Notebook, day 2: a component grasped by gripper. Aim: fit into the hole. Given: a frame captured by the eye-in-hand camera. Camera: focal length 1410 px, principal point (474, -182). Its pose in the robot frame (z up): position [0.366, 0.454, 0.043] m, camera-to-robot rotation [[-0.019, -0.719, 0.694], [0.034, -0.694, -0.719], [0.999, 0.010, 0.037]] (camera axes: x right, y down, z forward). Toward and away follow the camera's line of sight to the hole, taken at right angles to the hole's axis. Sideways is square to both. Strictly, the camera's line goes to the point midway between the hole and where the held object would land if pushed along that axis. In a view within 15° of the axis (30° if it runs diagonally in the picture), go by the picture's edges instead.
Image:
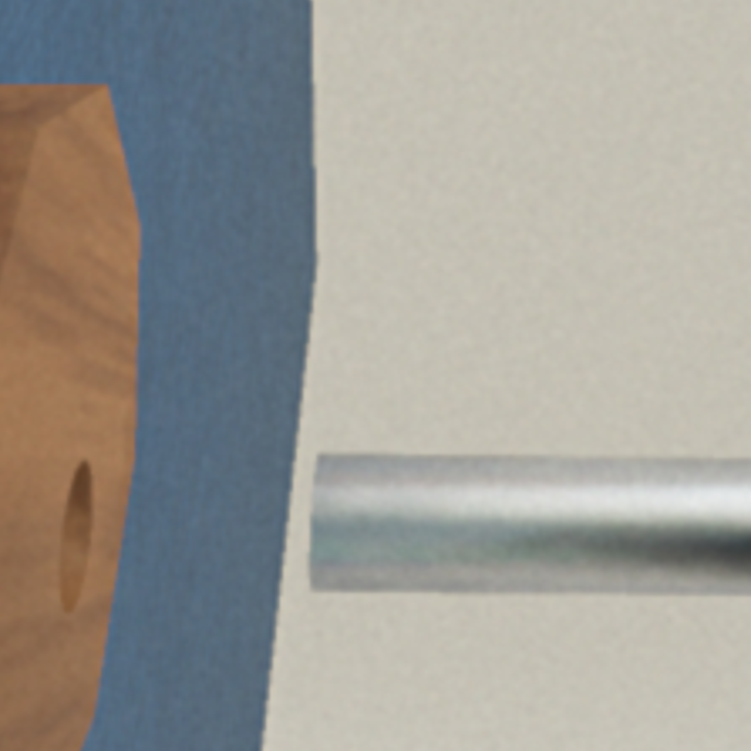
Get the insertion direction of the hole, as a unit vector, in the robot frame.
[0.00, 0.00, -1.00]
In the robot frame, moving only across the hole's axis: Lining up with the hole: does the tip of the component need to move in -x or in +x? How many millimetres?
-x, 1.3 mm
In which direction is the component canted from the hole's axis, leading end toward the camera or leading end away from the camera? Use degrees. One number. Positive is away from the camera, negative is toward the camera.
1
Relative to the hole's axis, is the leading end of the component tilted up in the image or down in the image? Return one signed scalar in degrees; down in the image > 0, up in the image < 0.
-1
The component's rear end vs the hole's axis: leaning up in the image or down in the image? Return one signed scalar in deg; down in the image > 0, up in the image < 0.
1
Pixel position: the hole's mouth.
(77, 535)
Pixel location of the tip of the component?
(315, 521)
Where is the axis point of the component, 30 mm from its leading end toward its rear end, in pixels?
(668, 524)
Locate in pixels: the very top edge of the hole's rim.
(85, 459)
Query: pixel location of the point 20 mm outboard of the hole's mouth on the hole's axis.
(319, 533)
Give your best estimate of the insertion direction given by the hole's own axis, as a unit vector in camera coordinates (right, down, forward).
[-1.00, -0.01, -0.04]
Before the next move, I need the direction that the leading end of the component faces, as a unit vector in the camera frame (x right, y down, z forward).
[-1.00, -0.02, -0.02]
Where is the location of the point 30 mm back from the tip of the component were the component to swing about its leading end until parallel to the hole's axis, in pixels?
(667, 518)
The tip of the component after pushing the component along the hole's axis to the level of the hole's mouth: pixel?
(81, 523)
